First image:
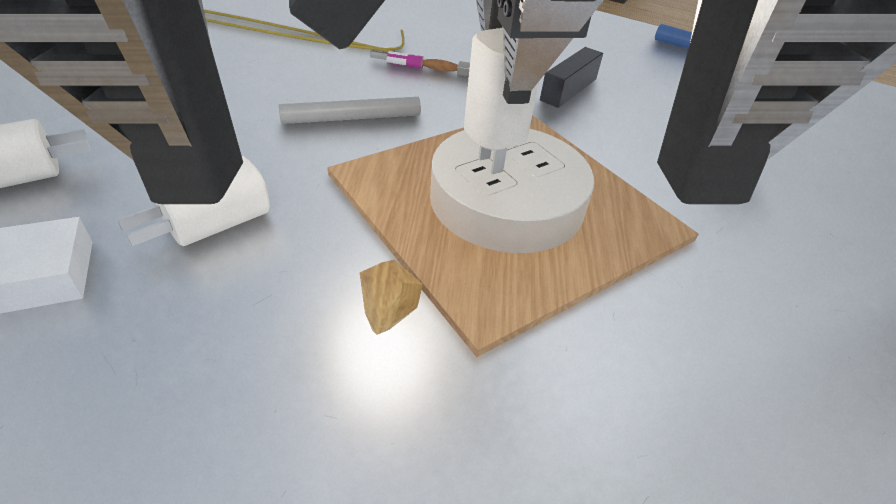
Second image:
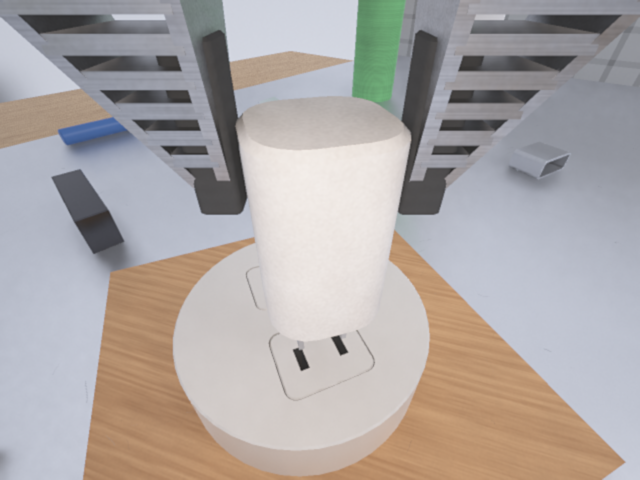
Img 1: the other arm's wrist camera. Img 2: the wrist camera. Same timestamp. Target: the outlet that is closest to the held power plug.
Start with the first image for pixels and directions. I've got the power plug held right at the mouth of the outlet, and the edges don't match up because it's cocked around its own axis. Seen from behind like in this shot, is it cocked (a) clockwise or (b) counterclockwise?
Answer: a

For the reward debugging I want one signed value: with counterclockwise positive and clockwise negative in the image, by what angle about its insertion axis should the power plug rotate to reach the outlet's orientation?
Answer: 7°

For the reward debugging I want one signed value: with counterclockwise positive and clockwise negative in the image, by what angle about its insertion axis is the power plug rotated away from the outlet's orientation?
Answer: -7°

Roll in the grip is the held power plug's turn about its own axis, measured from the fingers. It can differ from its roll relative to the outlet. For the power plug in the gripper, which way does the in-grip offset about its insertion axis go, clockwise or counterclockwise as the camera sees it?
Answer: counterclockwise

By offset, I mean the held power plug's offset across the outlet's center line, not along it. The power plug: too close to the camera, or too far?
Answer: Too far

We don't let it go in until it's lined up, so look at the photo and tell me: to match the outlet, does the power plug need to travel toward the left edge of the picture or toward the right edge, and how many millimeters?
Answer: Toward the left edge, 1.5 mm

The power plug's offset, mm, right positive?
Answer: 1.5 mm
